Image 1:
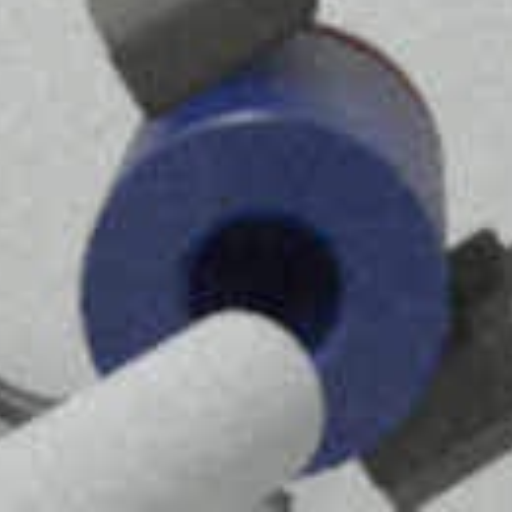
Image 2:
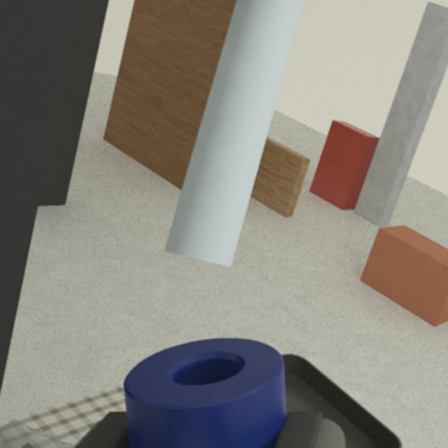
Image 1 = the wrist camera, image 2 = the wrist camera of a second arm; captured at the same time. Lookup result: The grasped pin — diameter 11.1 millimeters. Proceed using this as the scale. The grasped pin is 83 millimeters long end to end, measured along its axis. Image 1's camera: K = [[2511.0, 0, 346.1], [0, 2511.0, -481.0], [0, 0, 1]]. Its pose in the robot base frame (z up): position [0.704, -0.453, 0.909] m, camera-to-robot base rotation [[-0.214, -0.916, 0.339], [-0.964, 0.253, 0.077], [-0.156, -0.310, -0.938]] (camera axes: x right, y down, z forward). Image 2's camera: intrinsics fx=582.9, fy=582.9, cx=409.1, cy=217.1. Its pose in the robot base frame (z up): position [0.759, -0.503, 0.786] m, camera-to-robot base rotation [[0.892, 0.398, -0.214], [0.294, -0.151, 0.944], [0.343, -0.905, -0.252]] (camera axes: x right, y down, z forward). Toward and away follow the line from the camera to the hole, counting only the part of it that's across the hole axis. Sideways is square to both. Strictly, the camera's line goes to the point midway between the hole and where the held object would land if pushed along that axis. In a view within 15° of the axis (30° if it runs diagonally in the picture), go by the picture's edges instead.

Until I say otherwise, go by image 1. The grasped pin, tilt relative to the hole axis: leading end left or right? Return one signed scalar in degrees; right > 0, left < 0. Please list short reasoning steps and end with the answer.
Leading end at (244, 401)
10 mm back along its center line: (169, 451)
If it were straight, that would be at (232, 461)
The difference has a component of 64.3 px left
At about 16.64 px/mm, that's 64.3 / 16.64 = 3.9 mm
Its tail end leans asin(3.9 / 10) = 23° that way, so its leading end points right
Final answer: 23

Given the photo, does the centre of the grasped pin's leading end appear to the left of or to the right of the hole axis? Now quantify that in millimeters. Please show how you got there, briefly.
Leading end at (244, 401), hole at (263, 299)
Gap along the axis ≈ 20.1 mm
Pushed straight in, it lands at (264, 300)
Its miss has a component of 1.1 px right
Scale that way ≈ 13.92 px/mm
Offset = 1.1 / 13.92 = 0.1 mm
Final answer: right, 0.1 mm
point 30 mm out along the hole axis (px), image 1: (231, 460)
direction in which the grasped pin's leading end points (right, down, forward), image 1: [0.42, 0.02, 0.91]
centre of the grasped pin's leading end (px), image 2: (198, 258)
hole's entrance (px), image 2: (206, 367)
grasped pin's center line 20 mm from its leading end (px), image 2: (229, 146)
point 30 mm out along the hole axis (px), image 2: (194, 200)
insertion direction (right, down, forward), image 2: [0.00, 0.98, 0.21]
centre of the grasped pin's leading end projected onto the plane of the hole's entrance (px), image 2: (206, 367)
